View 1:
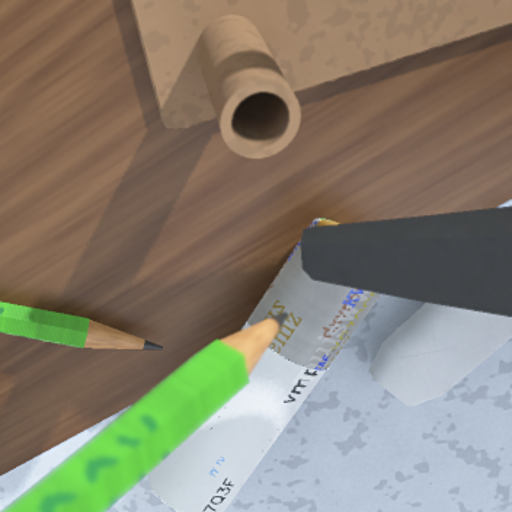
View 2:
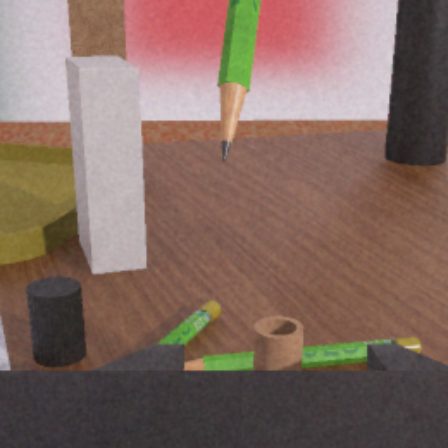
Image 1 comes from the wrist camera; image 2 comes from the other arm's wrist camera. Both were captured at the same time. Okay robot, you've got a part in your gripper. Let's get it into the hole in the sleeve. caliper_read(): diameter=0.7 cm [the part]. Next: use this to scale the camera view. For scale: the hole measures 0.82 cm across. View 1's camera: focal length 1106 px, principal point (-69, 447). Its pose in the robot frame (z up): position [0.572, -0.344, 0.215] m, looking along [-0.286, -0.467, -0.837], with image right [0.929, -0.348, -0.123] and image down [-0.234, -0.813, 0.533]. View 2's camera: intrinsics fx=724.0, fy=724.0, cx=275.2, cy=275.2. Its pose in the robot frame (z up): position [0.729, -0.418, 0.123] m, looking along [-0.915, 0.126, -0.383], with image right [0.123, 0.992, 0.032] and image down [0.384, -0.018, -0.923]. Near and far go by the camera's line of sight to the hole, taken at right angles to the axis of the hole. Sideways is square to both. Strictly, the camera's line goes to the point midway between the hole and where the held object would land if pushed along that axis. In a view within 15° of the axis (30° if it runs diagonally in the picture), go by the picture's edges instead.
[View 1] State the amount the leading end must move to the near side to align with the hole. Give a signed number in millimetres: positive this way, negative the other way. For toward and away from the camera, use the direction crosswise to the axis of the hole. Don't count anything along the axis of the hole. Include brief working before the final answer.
View 1: leading end at (285, 314), hole at (260, 120)
View 2: leading end at (224, 160), hole at (279, 327)
Let g be the gap along the axis, d the offset away from view 1's camera, and s the offset to the right in view 1
s ≈ -5.7 mm
In view 1 it looks 22.6 mm out along the axis: 0.31 g + 0.95 d + 0.05 s = 22.6
In view 2 it looks 34.8 mm out along the axis: 0.89 g - 0.12 d - 0.43 s = 34.8
Solving: g = 37.9 mm, d = 11.7 mm
Final answer: 11.7

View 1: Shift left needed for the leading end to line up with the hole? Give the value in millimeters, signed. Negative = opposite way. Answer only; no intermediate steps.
-5.7

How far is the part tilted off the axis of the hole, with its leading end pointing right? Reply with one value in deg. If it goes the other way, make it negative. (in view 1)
30
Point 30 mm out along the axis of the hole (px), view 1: (291, 189)
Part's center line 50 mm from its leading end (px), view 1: (54, 510)
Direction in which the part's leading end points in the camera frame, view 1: [0.64, -0.45, 0.62]
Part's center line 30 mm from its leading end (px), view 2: (240, 30)
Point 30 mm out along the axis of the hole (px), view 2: (283, 201)
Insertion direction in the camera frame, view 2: [-0.03, 0.92, 0.38]
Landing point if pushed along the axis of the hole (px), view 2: (223, 320)
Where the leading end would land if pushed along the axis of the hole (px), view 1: (249, 207)

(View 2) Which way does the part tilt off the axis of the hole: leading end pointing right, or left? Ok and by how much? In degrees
Left, 6 deg

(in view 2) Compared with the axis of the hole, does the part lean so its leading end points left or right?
Left
